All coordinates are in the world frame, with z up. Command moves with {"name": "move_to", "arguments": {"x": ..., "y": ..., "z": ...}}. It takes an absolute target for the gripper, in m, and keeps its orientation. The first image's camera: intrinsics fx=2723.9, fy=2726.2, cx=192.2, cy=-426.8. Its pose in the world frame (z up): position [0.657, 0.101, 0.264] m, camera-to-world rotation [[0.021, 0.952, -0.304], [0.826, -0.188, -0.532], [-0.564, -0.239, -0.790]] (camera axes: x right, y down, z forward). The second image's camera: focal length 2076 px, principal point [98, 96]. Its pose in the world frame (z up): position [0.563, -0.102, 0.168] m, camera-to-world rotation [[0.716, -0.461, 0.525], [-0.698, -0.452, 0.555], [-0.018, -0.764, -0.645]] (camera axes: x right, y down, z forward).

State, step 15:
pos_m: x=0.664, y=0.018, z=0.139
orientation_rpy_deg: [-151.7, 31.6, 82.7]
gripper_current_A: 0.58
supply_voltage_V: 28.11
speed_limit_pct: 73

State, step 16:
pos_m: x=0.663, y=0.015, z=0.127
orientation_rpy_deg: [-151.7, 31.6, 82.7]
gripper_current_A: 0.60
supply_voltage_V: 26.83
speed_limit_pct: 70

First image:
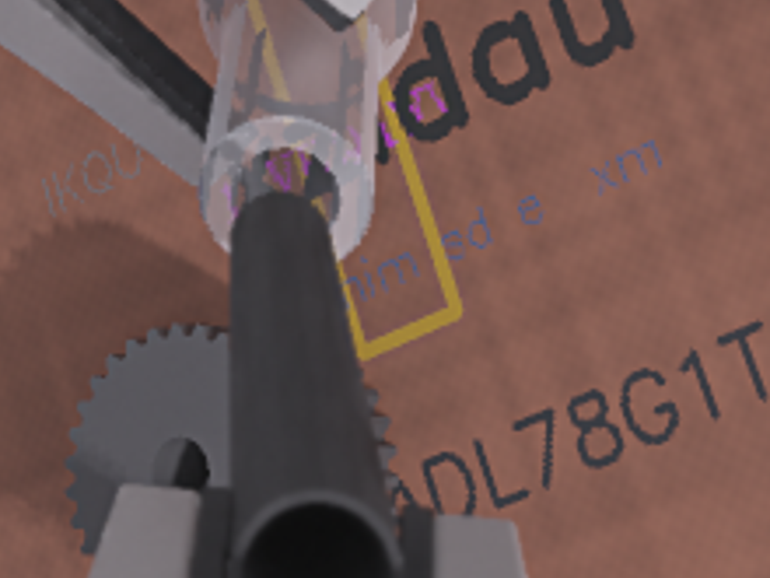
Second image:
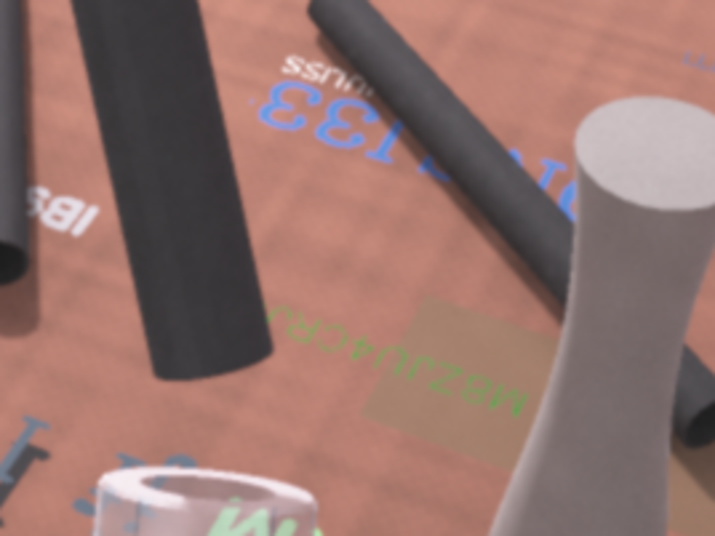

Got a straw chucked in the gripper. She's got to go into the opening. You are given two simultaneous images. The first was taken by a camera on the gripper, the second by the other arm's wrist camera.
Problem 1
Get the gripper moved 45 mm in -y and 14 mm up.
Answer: {"name": "move_to", "arguments": {"x": 0.663, "y": -0.030, "z": 0.141}}

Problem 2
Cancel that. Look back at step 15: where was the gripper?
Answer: x=0.664, y=0.018, z=0.139

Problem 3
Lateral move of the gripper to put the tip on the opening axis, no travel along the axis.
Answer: {"name": "move_to", "arguments": {"x": 0.663, "y": 0.015, "z": 0.127}}
